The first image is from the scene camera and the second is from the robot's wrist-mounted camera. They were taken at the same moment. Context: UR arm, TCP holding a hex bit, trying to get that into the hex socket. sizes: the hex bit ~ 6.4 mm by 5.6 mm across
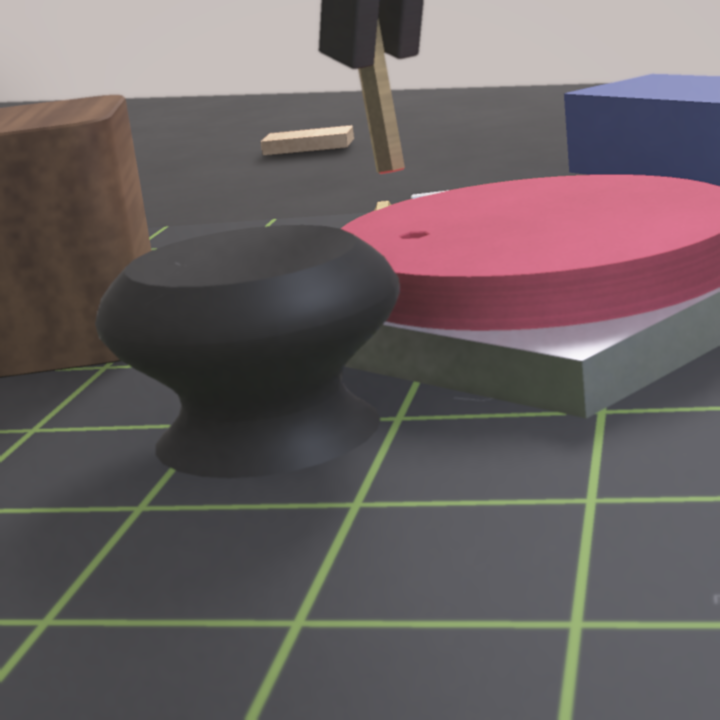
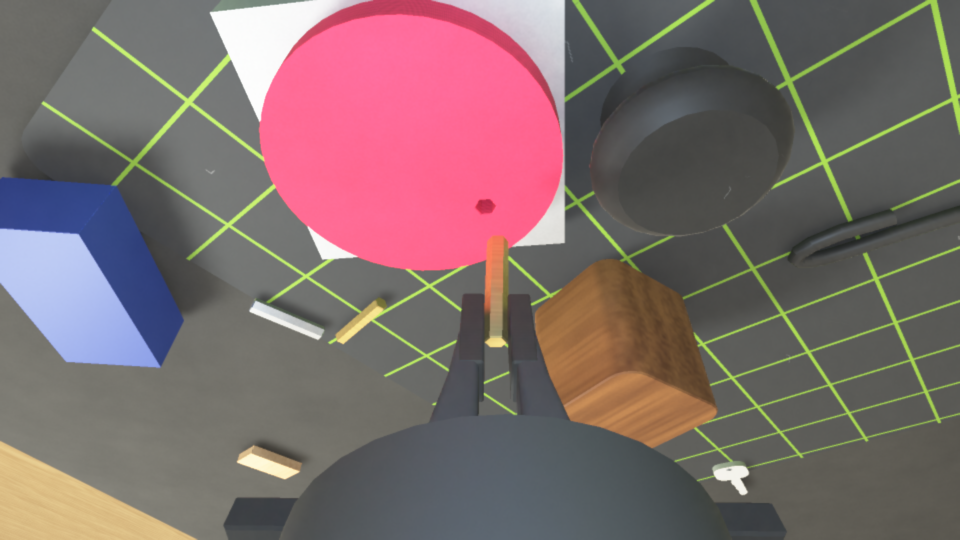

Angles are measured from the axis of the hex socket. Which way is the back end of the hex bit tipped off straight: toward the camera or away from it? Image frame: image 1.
The back end is tipped away from the camera.
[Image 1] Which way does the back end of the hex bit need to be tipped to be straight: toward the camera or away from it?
The back end needs to be tipped toward the camera.
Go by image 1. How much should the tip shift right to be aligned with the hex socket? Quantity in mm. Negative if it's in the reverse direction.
3.4
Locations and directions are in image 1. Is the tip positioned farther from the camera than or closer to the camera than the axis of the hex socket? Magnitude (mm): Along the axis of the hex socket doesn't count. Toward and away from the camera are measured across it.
Closer, 1.7 mm
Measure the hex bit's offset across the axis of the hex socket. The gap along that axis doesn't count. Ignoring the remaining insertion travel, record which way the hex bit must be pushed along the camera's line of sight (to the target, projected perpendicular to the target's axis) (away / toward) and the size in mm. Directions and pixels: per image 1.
Away, 1.7 mm
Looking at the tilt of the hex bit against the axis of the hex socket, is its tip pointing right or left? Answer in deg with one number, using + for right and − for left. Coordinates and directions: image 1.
3.9
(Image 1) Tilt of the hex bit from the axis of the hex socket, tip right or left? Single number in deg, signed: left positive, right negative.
-3.9
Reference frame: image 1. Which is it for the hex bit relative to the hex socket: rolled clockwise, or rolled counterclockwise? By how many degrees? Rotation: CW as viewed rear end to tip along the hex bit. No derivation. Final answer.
Clockwise, 6.1°
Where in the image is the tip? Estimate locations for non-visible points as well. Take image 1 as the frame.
[390, 171]
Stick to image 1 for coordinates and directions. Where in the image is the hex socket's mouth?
[414, 235]
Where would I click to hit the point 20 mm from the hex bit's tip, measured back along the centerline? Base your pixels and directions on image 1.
[373, 76]
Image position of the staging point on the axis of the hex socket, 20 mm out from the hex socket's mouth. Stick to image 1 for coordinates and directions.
[404, 142]
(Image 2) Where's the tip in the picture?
[497, 240]
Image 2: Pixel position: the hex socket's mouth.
[485, 207]
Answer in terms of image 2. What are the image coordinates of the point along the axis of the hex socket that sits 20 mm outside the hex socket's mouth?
[485, 251]
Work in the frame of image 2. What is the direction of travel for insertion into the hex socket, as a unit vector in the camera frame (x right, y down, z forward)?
[0.02, -0.73, 0.69]
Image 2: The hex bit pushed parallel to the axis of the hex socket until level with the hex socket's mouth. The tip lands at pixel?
[497, 209]
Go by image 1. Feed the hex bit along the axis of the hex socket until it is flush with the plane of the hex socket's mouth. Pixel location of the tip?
[398, 238]
